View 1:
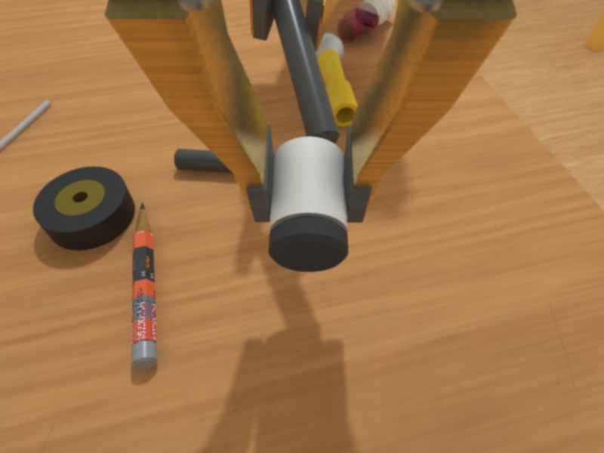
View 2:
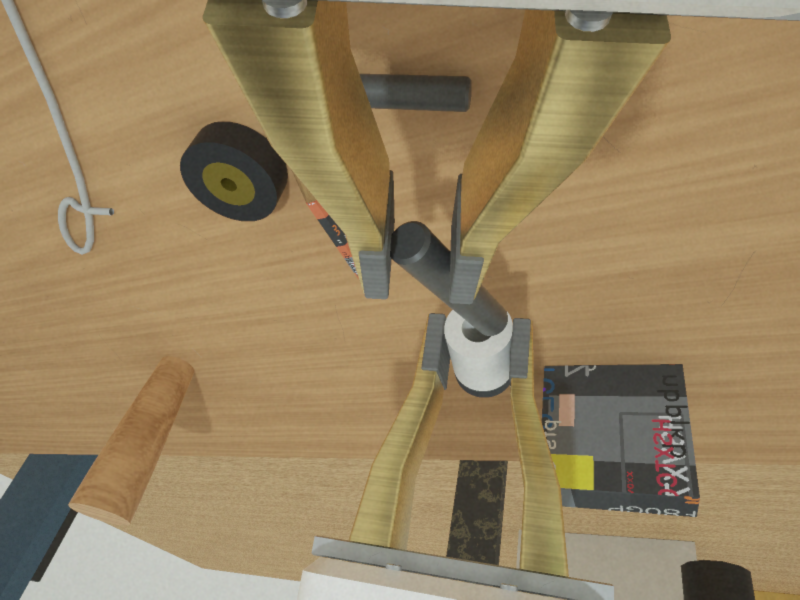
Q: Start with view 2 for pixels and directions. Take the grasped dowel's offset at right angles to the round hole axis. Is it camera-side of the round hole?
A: Yes.

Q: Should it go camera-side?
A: No.

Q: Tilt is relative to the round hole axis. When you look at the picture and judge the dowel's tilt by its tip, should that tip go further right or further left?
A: The tip should go further left.

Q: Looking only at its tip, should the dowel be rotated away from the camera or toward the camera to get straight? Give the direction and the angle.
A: Toward the camera, 10°

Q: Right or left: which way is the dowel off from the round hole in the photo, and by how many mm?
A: Right, 5 mm
